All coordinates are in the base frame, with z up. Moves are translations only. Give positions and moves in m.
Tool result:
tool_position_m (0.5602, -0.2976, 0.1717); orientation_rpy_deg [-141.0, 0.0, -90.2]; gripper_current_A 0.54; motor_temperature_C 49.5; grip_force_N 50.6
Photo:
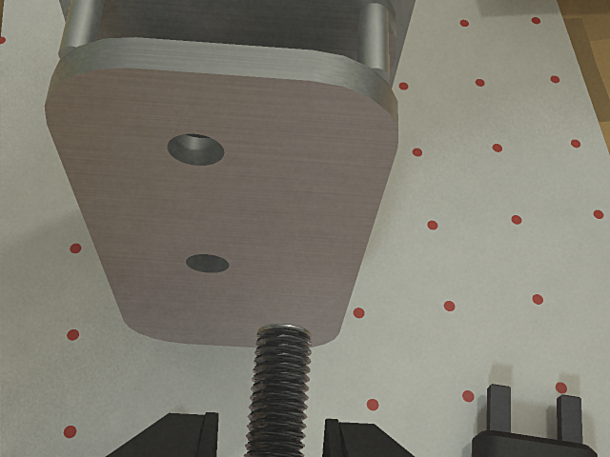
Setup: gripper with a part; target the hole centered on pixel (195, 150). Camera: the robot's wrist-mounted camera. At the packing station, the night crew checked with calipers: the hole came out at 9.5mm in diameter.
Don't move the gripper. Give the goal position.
(0.5602, -0.2976, 0.1717)
